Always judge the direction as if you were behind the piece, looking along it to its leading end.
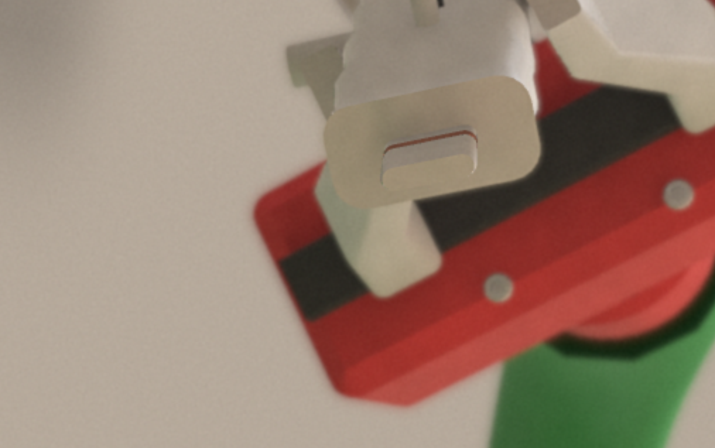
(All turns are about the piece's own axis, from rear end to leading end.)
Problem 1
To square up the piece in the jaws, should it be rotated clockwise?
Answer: Yes
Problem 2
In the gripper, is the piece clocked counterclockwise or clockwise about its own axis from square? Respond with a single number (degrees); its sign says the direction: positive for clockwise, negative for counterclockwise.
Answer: -17
